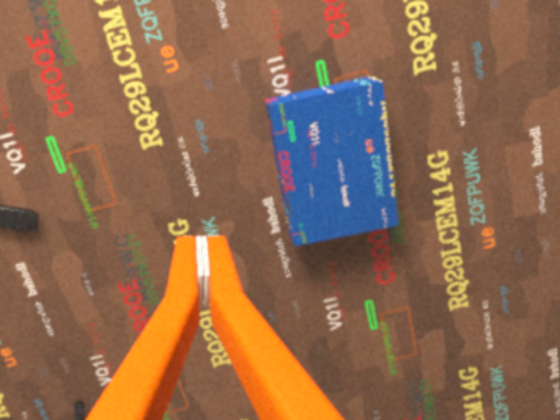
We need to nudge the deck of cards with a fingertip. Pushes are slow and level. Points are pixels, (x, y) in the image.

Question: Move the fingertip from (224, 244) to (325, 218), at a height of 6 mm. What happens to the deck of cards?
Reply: It slides, and turns counterclockwise by about 25° (seen from above).
